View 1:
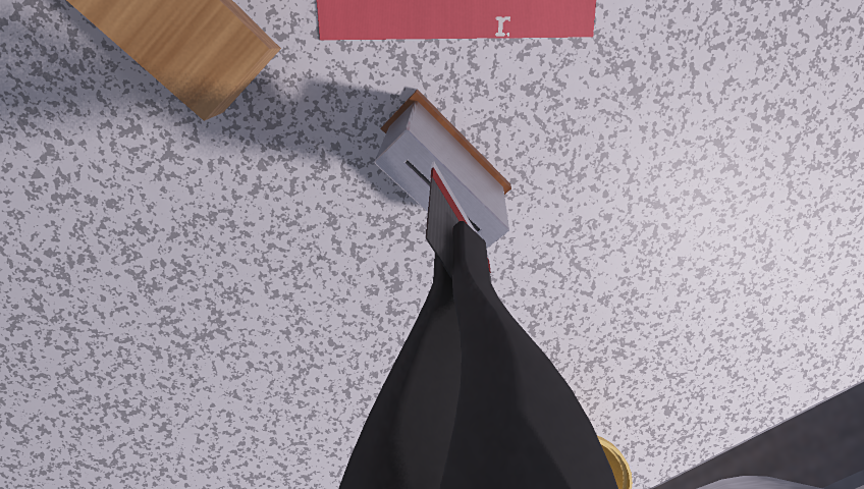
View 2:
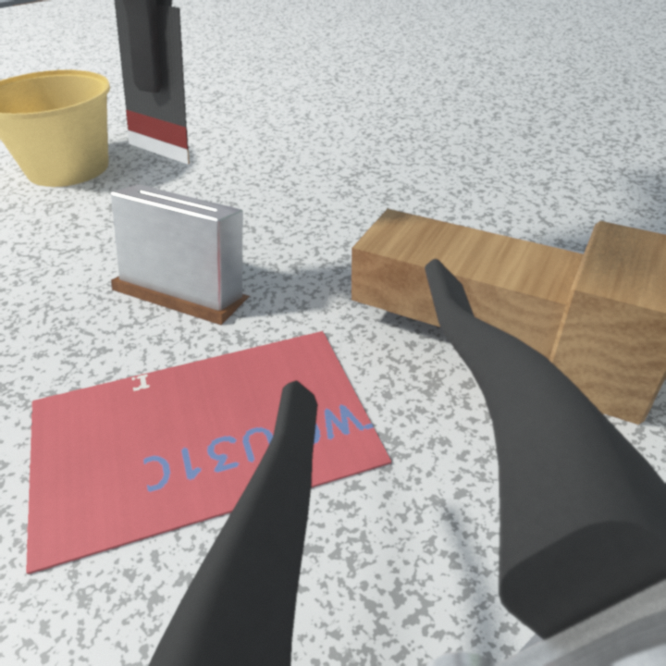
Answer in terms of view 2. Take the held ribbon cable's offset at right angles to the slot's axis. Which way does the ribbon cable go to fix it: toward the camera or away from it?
Away from the camera, 4.5 mm.
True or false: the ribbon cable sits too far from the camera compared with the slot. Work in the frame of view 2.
False
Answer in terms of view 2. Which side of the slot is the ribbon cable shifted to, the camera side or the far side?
The camera side, 4.5 mm.
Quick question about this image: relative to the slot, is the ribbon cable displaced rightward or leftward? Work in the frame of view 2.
It's displaced leftward.
